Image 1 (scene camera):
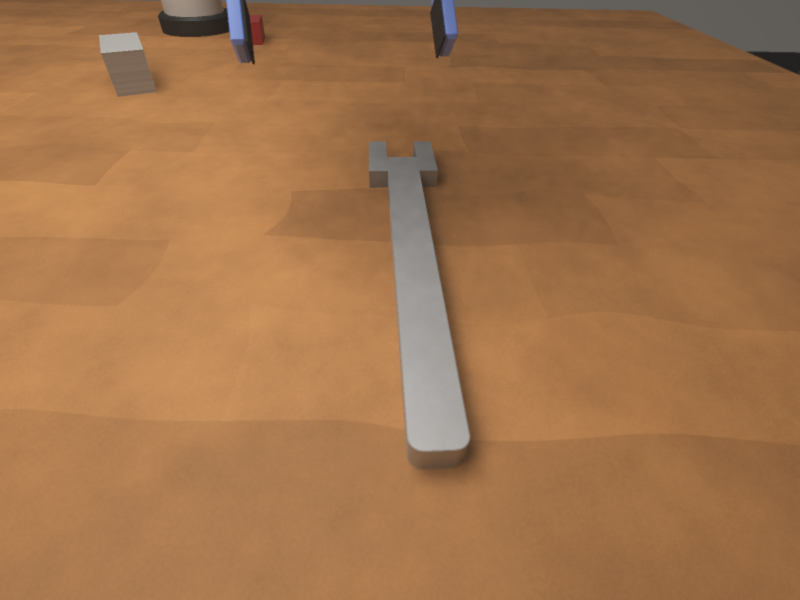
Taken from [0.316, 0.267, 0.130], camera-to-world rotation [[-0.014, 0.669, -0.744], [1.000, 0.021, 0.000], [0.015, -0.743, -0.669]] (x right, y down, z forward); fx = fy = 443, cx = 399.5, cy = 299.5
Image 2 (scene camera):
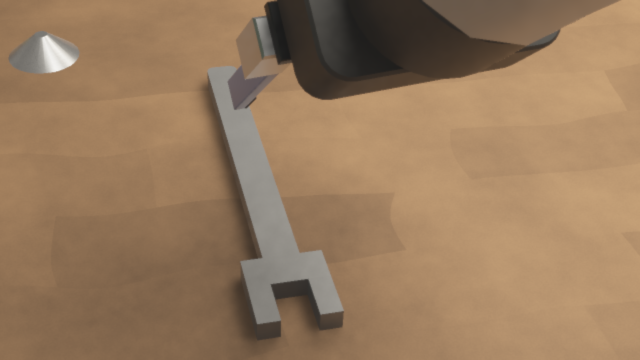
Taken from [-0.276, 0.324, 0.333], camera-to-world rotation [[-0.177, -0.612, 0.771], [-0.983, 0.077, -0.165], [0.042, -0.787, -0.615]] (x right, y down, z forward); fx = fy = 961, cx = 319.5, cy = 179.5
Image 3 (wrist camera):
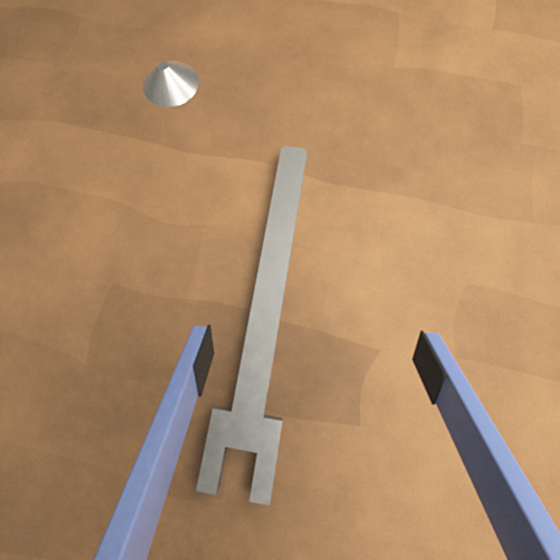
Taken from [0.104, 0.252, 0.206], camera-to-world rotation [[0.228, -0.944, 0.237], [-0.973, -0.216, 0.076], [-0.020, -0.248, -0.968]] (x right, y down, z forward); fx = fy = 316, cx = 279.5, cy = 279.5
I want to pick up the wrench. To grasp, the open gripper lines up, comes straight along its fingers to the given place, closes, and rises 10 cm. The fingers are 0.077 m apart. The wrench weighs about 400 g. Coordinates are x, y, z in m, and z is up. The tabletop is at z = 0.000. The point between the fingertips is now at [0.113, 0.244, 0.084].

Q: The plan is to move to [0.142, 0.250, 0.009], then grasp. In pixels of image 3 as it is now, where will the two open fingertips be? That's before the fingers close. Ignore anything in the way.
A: [243, 300] and [365, 303]

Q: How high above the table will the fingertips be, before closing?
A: 0.009 m

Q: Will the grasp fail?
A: No.

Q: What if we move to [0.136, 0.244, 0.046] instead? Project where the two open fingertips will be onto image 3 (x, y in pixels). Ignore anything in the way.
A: [241, 299] and [392, 303]

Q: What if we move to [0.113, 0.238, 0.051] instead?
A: [240, 346] and [401, 351]

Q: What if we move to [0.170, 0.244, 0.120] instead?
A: [236, 153] and [485, 157]

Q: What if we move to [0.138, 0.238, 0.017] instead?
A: [257, 308] and [386, 311]

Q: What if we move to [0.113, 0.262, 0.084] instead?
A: [168, 328] and [368, 334]

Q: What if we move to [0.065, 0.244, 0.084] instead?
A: [173, 476] and [397, 486]

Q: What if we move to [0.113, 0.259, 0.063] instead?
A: [192, 334] and [363, 339]
